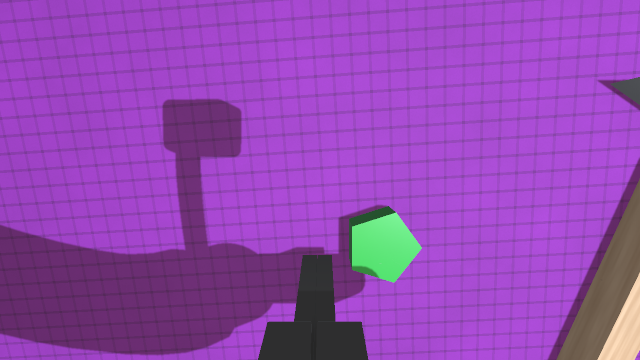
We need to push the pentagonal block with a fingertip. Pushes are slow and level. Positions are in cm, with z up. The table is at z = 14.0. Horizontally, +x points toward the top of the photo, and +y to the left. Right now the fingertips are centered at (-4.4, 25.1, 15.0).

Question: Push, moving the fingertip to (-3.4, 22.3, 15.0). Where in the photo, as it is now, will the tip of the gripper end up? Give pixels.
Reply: (359, 247)

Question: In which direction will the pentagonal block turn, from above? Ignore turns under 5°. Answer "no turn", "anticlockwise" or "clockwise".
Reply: no turn
